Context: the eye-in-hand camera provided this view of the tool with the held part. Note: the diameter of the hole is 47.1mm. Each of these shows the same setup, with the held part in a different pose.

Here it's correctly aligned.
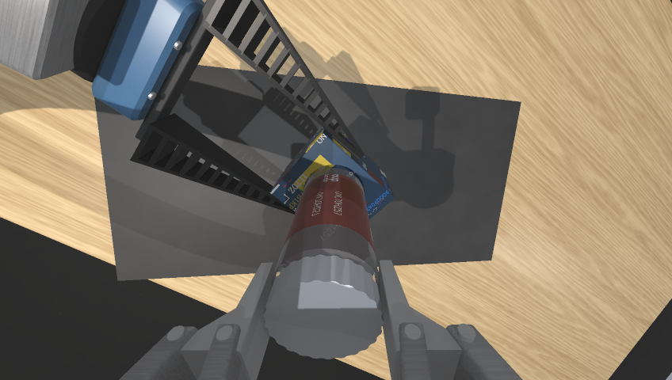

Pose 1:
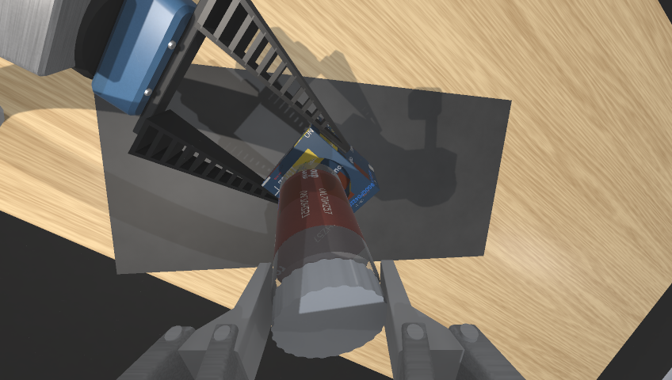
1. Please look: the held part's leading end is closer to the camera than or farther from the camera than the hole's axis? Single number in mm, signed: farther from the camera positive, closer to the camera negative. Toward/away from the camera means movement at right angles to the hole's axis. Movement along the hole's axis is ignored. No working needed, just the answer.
-1.9
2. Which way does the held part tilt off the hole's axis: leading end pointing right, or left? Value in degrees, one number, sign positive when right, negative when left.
-12
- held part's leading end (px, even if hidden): (311, 189)
